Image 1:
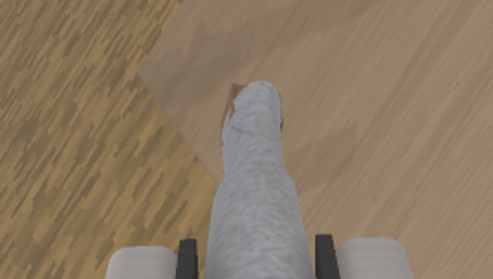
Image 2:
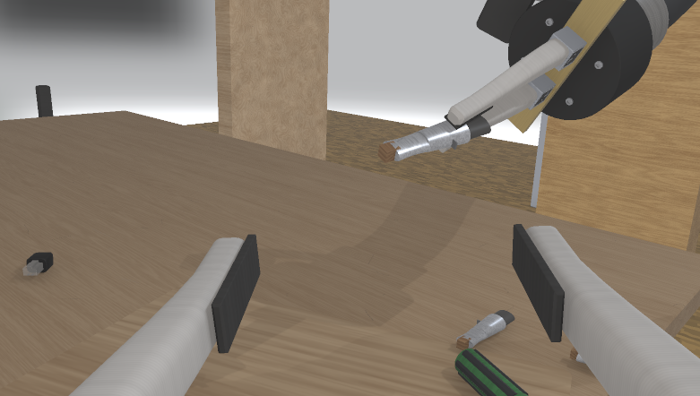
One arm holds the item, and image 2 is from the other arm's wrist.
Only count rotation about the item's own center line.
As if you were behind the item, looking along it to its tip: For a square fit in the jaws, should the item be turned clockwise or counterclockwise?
counterclockwise
